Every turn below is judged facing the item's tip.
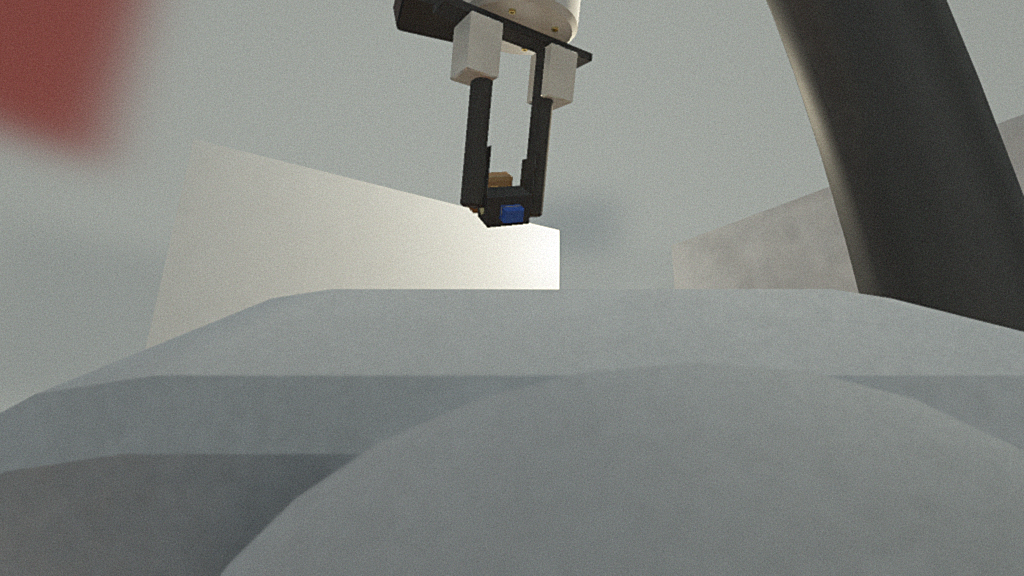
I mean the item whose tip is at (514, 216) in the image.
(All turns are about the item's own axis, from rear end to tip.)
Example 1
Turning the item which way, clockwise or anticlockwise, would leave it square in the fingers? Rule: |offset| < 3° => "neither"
Clockwise
